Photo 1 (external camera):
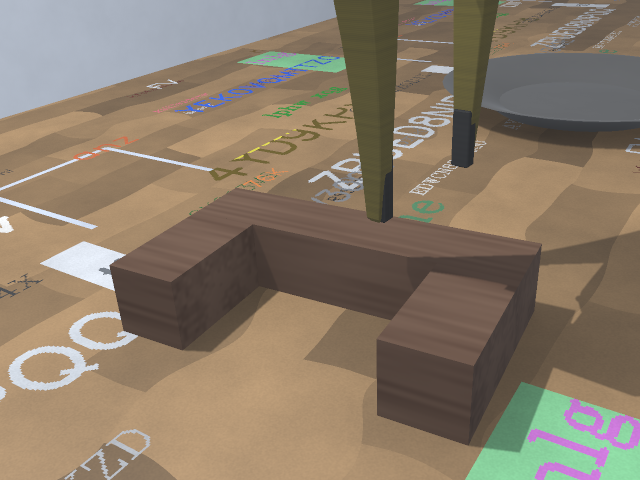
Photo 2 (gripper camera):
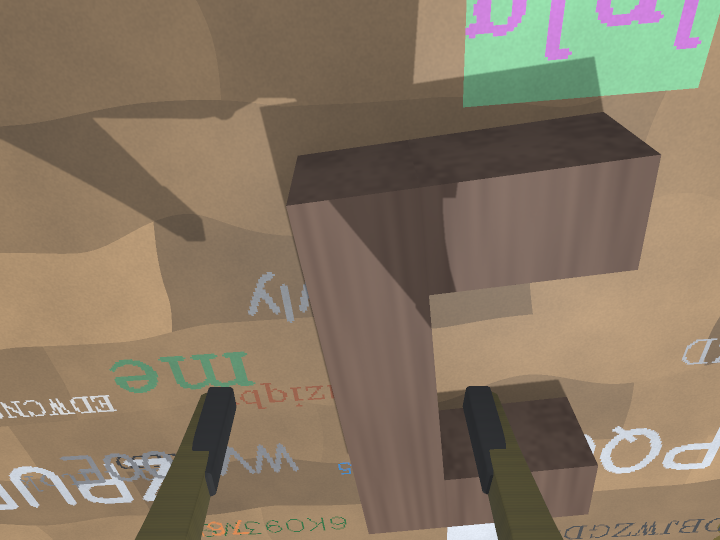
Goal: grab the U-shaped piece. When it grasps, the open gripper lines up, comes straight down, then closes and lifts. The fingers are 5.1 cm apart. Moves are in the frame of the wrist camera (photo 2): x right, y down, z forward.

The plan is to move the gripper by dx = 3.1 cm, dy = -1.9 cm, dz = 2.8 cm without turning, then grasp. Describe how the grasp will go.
A finger hits the U-shaped piece on the way in.

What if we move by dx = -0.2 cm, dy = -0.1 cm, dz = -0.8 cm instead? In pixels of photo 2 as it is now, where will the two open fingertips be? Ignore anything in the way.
(216, 399) and (462, 399)

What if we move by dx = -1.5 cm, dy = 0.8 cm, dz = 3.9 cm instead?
(218, 391) and (388, 390)
